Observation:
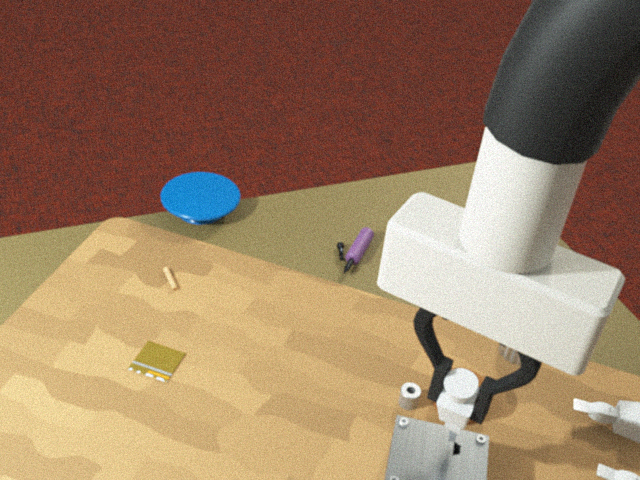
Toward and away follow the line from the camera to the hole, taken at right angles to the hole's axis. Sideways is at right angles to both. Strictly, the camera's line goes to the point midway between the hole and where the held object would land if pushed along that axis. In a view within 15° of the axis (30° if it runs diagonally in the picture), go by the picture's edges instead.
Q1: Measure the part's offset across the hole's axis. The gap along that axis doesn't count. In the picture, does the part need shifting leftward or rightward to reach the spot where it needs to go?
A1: It needs shifting rightward.

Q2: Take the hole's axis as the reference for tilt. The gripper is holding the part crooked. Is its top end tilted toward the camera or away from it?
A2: toward

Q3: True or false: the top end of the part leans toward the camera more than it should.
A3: True

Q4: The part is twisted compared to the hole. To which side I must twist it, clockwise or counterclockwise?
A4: Counterclockwise

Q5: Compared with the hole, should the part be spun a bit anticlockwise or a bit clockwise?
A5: anticlockwise

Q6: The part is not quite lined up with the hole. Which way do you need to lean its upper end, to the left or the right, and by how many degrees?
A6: To the right, 4.2°

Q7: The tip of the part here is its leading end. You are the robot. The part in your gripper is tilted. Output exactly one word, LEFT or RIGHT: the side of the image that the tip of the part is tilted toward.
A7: RIGHT

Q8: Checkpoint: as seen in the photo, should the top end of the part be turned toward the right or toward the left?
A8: right

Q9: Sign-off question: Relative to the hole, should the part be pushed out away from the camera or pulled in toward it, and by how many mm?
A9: In toward the camera, 1.5 mm

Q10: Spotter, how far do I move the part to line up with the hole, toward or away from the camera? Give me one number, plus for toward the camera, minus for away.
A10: +1.5 mm

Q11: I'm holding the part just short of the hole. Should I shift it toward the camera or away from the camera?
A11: I should shift it toward the camera.
